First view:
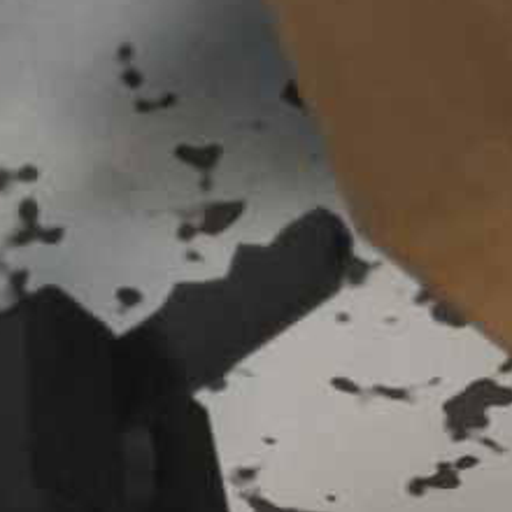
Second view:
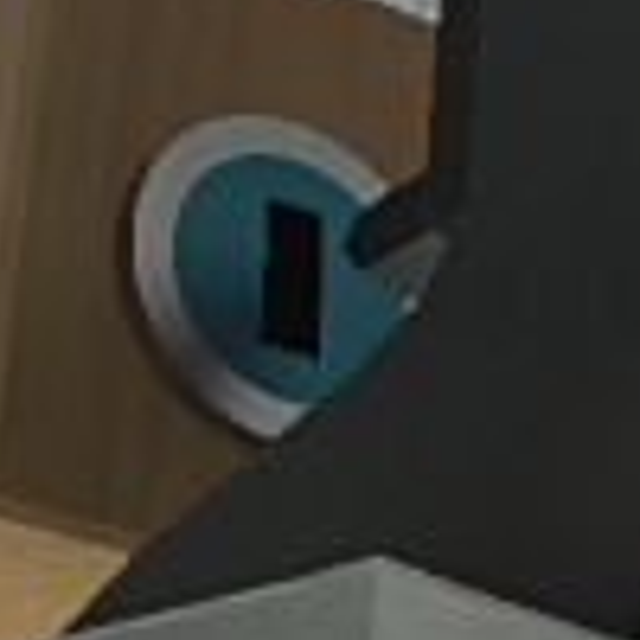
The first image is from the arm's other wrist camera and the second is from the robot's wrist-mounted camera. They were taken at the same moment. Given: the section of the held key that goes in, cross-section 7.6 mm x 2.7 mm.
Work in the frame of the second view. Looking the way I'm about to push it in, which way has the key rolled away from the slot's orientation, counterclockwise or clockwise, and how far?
Clockwise, 18°.
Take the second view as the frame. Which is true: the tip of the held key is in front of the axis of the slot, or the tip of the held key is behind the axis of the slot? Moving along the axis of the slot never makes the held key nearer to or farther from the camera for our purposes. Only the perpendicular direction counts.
behind
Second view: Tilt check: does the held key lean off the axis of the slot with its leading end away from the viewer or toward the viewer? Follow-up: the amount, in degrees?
away, 1°
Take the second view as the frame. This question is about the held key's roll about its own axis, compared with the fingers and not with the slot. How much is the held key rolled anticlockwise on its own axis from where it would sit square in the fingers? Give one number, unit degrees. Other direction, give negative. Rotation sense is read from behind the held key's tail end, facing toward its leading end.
-14
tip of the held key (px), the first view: (337, 222)
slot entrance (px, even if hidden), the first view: (402, 211)
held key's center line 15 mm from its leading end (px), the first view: (189, 333)
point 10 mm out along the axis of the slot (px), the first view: (293, 288)
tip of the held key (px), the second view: (370, 248)
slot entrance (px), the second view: (292, 278)
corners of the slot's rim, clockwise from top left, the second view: (267, 196), (324, 216), (319, 362), (259, 344)
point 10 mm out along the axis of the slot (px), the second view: (410, 207)
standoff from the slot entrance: 4.0 mm
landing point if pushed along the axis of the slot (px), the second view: (325, 275)
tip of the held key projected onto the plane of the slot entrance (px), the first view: (382, 190)
